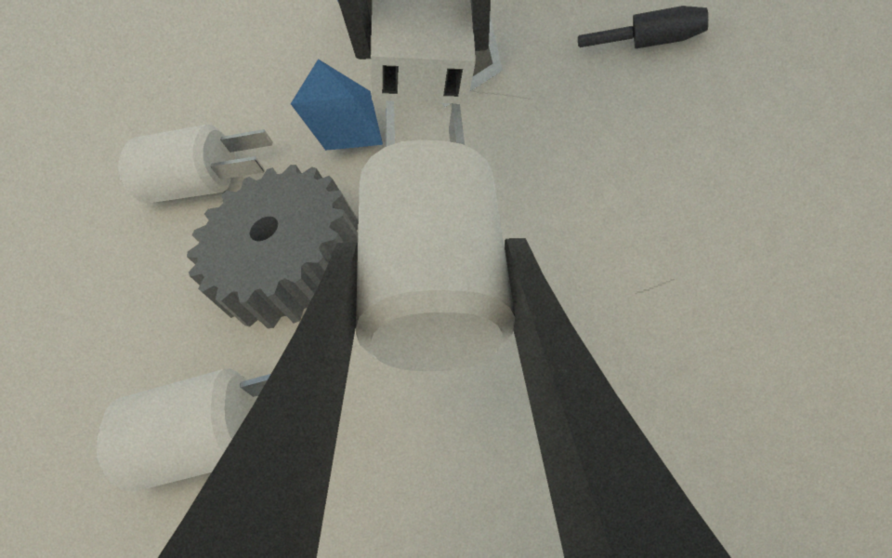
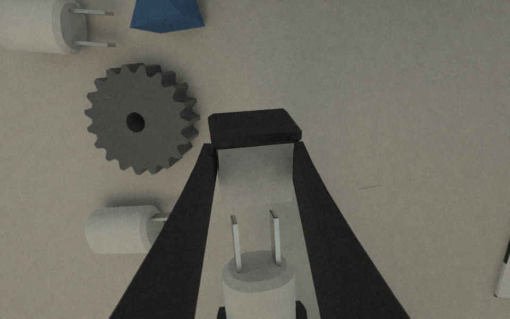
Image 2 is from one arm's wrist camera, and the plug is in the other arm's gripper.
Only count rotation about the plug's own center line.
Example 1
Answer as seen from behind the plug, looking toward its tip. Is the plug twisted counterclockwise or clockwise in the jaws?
Clockwise

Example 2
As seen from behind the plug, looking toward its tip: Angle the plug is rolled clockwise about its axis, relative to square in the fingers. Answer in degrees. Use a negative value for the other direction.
+6
